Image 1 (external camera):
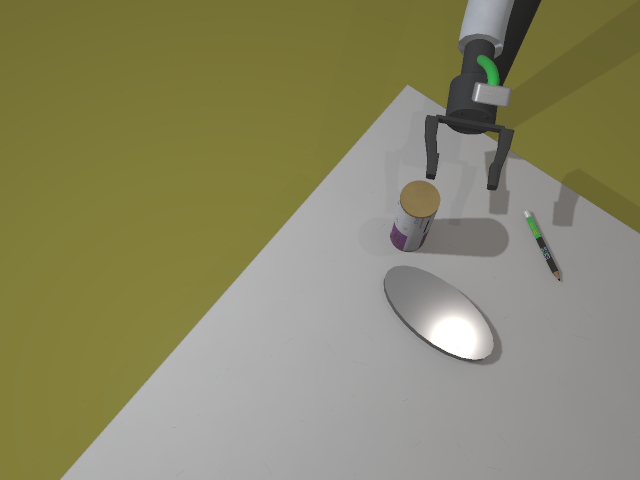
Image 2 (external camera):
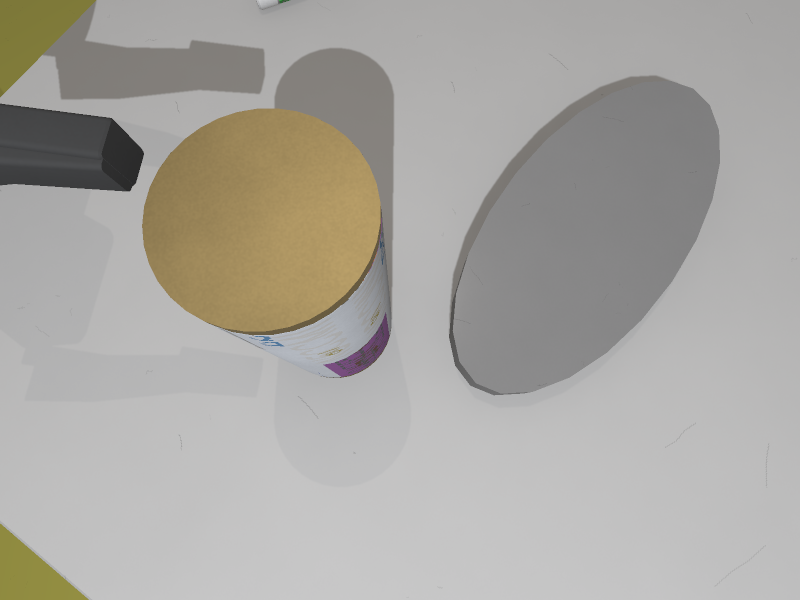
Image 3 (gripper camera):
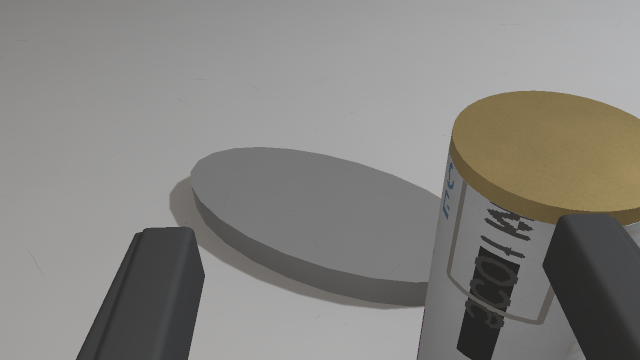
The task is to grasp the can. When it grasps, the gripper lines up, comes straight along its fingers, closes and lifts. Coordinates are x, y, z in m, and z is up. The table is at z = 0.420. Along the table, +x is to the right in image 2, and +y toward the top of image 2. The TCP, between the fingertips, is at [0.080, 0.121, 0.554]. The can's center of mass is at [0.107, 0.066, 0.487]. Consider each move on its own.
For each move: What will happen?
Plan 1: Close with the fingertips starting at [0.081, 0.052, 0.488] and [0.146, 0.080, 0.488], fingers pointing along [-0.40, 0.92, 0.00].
It's held firmly, and lifts cleanly.
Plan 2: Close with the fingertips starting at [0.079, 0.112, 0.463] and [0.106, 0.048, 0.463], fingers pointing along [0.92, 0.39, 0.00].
A finger hits the can on the way in.
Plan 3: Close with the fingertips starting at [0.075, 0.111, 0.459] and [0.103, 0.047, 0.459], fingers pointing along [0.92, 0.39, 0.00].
A finger hits the can on the way in.
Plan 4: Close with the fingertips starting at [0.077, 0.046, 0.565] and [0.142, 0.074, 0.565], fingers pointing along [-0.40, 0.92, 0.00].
The fingers miss it, and close on air.
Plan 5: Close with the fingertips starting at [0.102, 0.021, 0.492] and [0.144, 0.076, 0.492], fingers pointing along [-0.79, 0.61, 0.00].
A finger catches its edge, and pushes it aside.
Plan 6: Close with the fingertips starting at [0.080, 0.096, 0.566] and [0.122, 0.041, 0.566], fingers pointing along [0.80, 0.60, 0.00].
The fingers miss it, and close on air.
